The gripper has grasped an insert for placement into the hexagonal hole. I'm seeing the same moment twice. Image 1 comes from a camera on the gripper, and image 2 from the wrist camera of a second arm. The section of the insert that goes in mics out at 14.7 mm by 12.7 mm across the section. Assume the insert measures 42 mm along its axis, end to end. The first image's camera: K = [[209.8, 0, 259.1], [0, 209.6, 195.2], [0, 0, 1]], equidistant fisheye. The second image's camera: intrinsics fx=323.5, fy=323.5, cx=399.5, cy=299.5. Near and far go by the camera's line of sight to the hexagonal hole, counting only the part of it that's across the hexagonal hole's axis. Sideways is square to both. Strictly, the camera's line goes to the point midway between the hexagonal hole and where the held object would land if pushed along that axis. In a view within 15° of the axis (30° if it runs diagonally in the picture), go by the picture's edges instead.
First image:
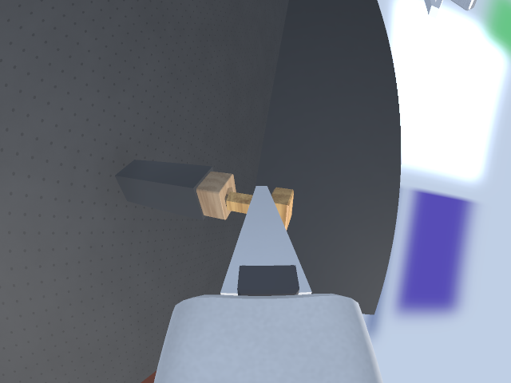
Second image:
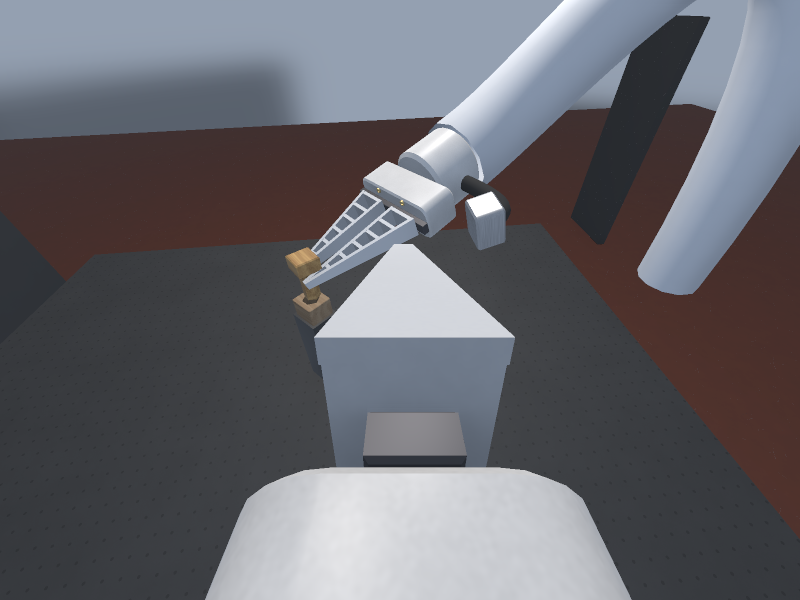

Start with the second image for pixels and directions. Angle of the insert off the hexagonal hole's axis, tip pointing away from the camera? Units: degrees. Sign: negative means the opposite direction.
0
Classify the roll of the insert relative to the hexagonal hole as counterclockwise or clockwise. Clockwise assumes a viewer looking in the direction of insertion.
clockwise
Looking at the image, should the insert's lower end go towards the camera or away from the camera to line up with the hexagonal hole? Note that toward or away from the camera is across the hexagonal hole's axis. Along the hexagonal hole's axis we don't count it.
towards
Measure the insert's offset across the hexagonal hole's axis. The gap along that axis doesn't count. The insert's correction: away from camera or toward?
Toward the camera.
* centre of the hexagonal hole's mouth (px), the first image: (229,196)
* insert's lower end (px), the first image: (230,200)
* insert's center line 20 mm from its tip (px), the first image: (257,205)
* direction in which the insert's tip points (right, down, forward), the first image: [-0.95, -0.15, 0.26]
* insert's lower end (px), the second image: (312,295)
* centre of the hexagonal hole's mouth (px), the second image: (311,298)
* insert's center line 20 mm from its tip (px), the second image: (307,277)
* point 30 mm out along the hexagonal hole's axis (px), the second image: (303,272)
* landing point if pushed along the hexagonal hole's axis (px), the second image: (313,296)
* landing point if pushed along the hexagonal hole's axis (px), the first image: (227,200)
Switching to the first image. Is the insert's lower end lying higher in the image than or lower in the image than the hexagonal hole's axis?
lower
